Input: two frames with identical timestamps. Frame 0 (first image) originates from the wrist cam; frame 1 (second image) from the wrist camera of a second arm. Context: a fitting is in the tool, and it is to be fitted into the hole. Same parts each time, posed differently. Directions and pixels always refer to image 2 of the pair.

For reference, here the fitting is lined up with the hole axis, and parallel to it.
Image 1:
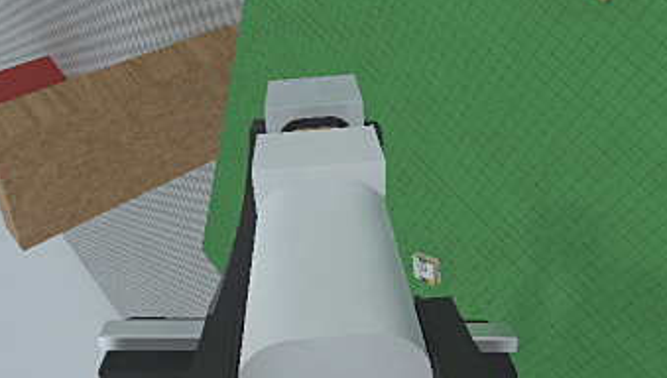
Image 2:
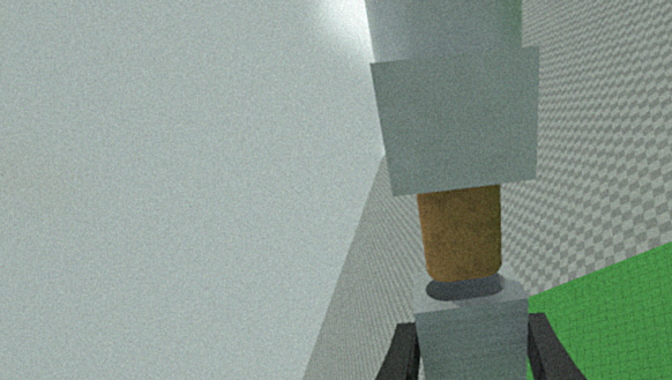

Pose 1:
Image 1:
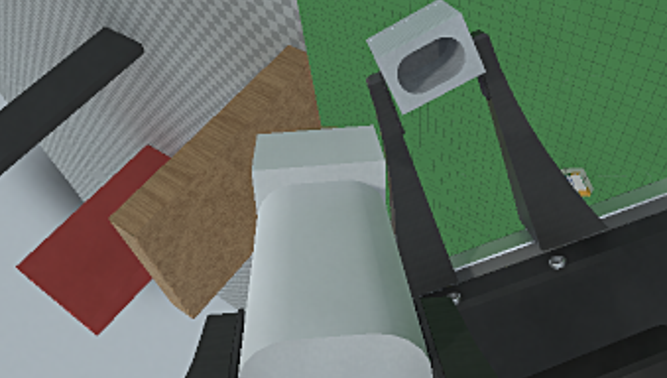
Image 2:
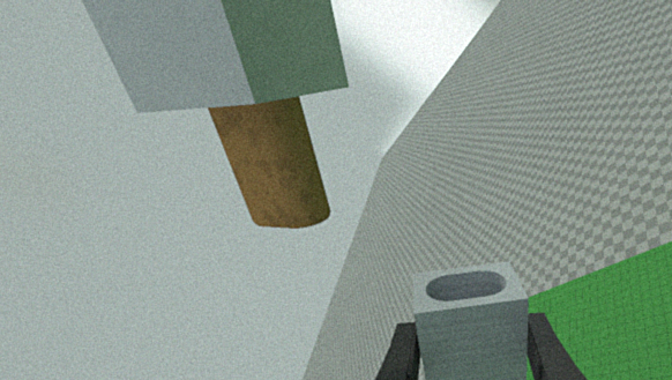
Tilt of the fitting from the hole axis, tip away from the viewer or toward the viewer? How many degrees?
1° away
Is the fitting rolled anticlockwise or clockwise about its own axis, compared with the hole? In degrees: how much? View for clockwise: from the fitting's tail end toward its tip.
25° clockwise
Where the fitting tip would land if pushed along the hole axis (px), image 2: [319, 299]
